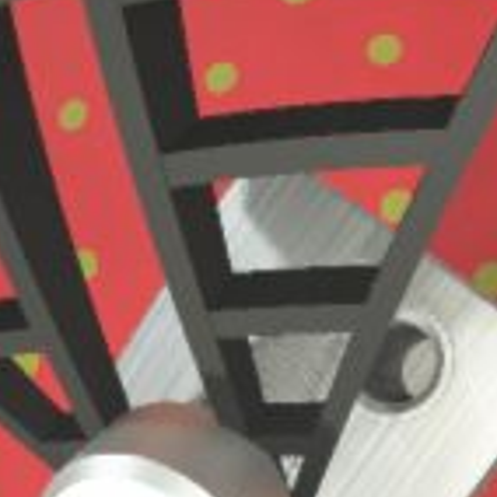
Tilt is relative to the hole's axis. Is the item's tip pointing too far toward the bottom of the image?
No

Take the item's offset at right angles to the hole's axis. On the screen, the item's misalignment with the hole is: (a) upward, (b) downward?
(a) upward

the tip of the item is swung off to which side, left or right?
right

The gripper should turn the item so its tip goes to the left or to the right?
So the tip goes to the left.

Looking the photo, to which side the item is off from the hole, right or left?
Left
